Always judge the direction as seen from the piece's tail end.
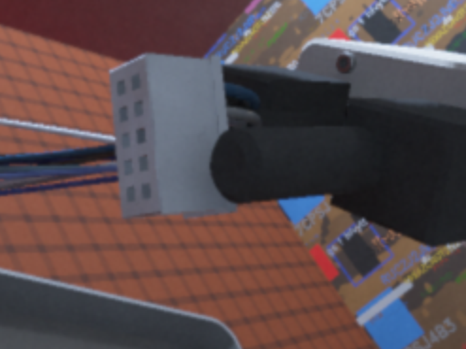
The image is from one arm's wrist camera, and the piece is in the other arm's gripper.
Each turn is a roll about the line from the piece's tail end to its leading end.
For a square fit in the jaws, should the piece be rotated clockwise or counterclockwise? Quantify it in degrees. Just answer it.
23.8° counterclockwise

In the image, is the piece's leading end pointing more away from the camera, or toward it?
toward
